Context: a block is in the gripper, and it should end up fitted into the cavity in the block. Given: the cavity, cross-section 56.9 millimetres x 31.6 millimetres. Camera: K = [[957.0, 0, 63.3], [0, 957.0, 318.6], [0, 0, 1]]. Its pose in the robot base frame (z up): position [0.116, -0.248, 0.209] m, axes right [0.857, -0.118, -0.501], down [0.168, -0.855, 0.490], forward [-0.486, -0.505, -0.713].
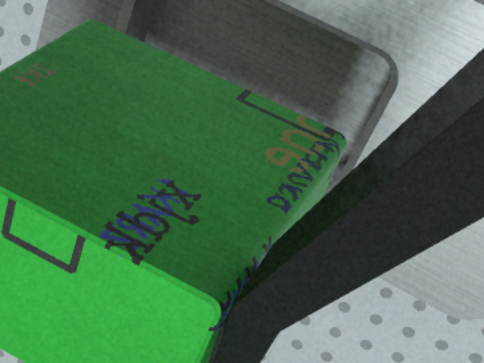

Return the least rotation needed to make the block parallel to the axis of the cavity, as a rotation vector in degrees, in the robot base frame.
[0, -1, 0]

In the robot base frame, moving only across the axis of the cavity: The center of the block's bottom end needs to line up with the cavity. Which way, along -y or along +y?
+y

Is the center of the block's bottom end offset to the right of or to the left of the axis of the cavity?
right

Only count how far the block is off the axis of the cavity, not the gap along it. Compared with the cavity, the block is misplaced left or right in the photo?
Right

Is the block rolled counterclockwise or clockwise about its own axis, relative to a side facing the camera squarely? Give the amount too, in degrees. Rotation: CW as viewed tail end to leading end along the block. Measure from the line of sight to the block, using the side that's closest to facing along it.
25° counterclockwise

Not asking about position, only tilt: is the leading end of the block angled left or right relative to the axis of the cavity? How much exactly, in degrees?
1° left

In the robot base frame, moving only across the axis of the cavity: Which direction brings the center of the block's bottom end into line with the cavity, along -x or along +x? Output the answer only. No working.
-x

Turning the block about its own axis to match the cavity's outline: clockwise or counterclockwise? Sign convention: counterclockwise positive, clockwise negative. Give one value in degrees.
-2

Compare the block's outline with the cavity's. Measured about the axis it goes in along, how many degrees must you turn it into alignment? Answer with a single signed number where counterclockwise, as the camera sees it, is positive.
-2 degrees
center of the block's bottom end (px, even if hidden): x=191, y=138
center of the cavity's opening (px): x=239, y=74
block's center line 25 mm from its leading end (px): x=132, y=193
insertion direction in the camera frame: [0.50, -0.49, 0.71]
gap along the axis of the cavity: 35.6 mm
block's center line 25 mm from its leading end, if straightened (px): x=130, y=191
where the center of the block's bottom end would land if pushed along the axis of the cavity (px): x=259, y=78
